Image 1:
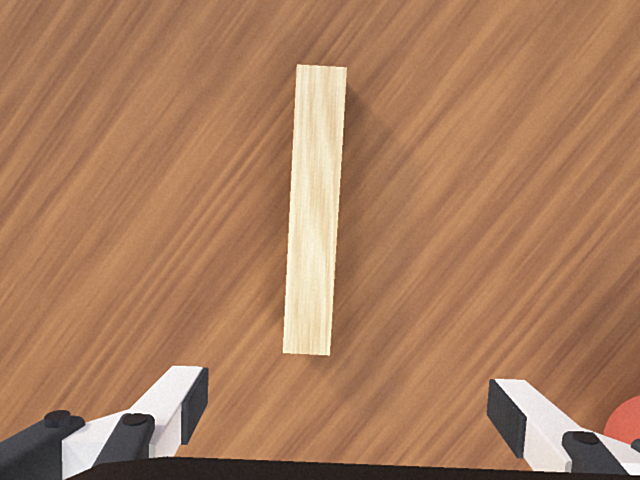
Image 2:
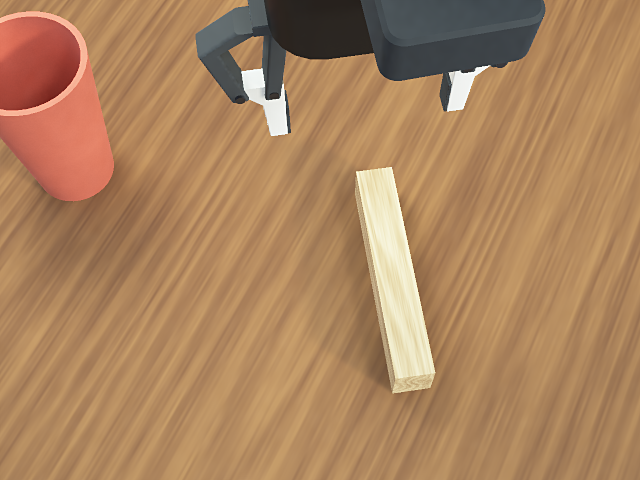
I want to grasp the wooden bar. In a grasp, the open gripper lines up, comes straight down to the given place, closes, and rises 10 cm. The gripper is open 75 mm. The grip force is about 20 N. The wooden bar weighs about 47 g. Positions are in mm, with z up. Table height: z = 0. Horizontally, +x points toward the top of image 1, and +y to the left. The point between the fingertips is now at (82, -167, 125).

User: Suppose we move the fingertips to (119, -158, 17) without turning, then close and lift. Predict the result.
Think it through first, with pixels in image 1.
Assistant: Open fingertips: (238, 216) and (397, 223)
Their height above the table: 17 mm
Way in: clear.
The fingers overlap it by 11 mm from their tips.
Width at the pads: 21 mm
Once gripped, the pads press on it head-on.
Weight: about 47 g
Center of mass: (314, 212), 3 mm horizontally from the middle of where it's gripped
The pads can hold that.
Answer: It's held firmly, and lifts cleanly.

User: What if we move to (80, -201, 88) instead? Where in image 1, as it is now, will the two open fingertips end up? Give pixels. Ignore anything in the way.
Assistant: (331, 345) and (550, 354)

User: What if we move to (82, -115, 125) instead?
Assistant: (16, 385) and (296, 396)

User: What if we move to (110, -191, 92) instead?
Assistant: (302, 261) and (532, 271)

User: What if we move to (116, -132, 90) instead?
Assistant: (124, 241) and (352, 250)
